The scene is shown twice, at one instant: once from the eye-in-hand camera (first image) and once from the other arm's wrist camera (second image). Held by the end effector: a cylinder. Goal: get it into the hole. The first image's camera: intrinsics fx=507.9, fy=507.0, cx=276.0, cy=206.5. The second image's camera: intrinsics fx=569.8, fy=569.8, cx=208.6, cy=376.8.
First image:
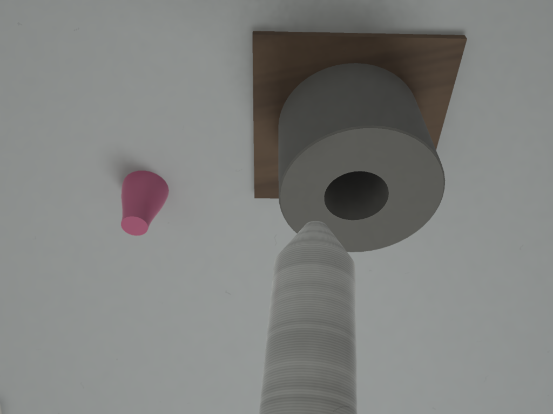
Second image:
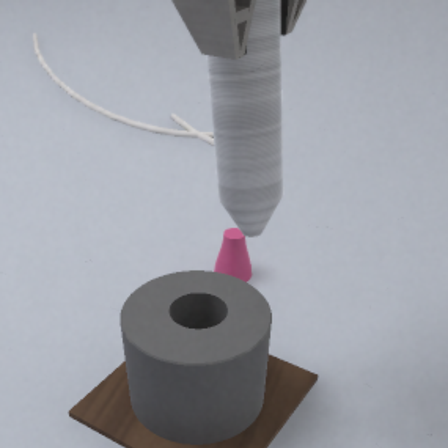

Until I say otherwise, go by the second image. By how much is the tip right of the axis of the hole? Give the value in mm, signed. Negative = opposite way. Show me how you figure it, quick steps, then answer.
Tip at (252, 233), hole at (198, 310)
Gap along the axis ≈ 26.8 mm
Pushed straight in, it lands at (248, 299)
Its miss has a component of 49.6 px right
Scale that way ≈ 2.78 px/mm
Offset = 49.6 / 2.78 = 17.8 mm
Answer: 17.8
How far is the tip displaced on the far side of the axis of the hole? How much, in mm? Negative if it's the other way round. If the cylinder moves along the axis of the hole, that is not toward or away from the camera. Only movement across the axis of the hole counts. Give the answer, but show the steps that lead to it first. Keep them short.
The second image: tip at (252, 233), hole at (198, 310)
The first image: tip at (316, 227), hole at (356, 196)
Let g be the gap along the axis, d the offset away from the second image's camera, and s the offset to the right in the second image
s ≈ 17.8 mm
In the second image it looks 25.1 mm out along the axis: 0.79 g + 0.61 d - 0.03 s = 25.1
In the first image it looks -12.1 mm across the axis (right is positive): -0.96 d - 0.29 s = -12.1
Solving: g = 26.9 mm, d = 7.2 mm
Answer: 7.2
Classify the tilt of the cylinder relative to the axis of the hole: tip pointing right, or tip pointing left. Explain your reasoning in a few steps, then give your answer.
Tip at (252, 233)
50 mm back along its center line: (244, 62)
If it were straight, that would be at (263, 68)
The difference has a component of 18.4 px left
At about 3.64 px/mm, that's 18.4 / 3.64 = 5.1 mm
Its rear end leans asin(5.1 / 50) = 6° that way, so its tip points right
Answer: Right
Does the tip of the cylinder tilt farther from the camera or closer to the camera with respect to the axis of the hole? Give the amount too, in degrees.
Closer, 9°
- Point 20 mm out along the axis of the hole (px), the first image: (364, 240)
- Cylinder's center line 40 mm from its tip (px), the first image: (309, 372)
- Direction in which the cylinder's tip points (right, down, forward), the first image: [0.08, -0.78, 0.62]
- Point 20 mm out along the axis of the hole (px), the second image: (197, 262)
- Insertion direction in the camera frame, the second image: [0.00, 0.71, 0.70]
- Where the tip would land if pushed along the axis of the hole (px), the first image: (311, 167)
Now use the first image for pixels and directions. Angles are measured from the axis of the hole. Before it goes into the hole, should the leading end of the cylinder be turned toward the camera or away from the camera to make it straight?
away
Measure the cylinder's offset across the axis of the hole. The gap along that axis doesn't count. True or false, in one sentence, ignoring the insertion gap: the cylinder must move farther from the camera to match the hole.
True, it must move farther from the camera.
